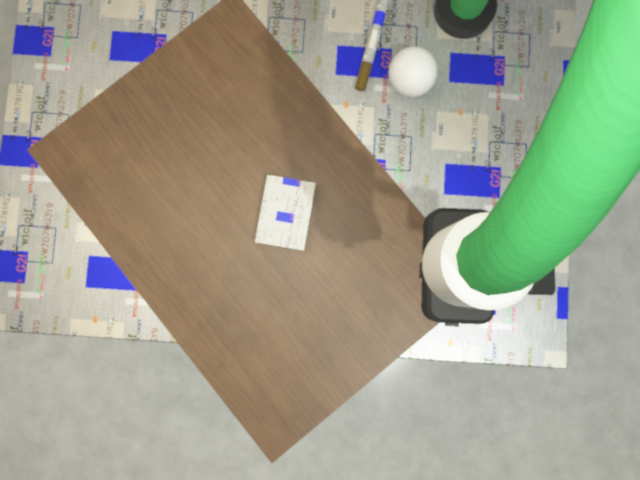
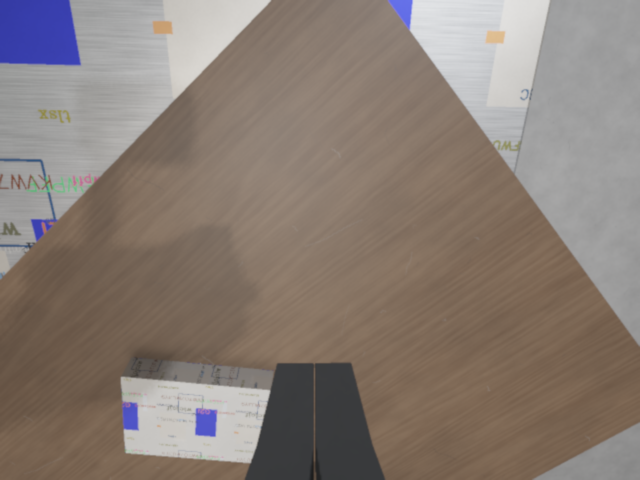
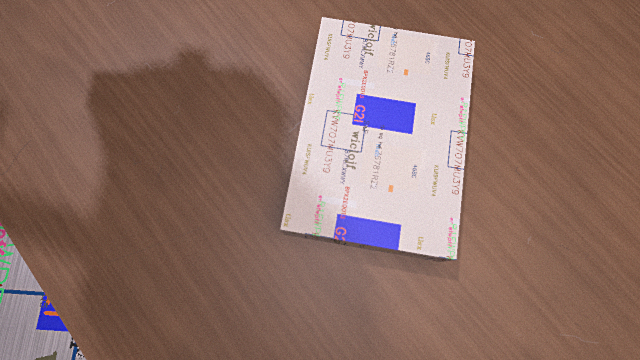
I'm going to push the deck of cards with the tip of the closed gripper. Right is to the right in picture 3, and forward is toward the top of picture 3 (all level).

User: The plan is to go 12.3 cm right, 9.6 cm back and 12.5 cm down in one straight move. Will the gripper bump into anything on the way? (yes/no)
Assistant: no
